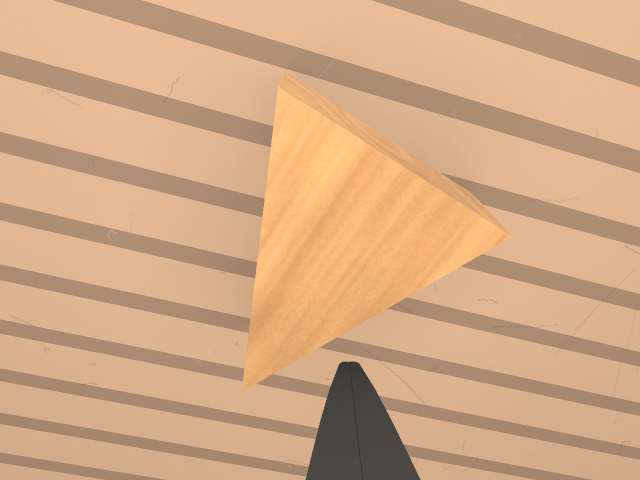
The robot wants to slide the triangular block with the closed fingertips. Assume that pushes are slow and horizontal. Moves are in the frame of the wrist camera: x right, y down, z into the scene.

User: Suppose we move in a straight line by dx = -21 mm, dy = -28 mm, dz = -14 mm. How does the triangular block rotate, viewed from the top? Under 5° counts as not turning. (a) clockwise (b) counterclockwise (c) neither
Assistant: a
